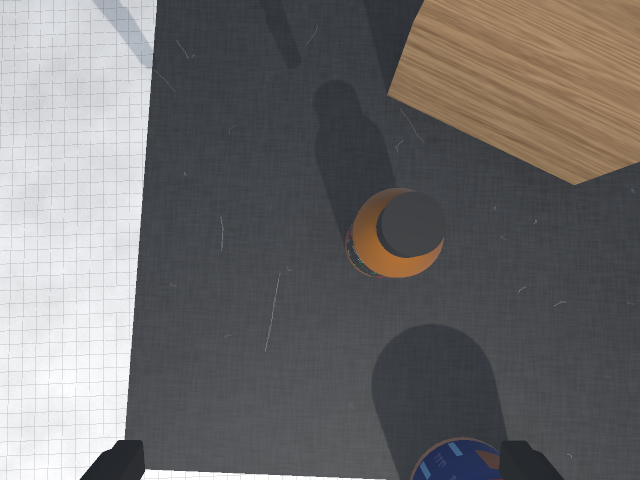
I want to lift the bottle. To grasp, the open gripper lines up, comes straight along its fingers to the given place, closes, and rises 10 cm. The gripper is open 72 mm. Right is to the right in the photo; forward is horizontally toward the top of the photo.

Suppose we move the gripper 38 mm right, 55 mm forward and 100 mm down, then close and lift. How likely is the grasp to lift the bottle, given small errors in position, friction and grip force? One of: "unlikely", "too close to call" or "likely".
likely

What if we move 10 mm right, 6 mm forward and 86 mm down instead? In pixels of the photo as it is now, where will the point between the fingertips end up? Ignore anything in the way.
(345, 351)

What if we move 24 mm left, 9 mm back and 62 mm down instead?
(251, 408)

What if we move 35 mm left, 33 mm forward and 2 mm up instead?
(153, 294)

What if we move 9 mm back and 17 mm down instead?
(321, 466)

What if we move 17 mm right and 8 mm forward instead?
(403, 417)

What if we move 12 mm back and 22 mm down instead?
(321, 468)

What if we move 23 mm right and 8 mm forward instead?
(433, 416)
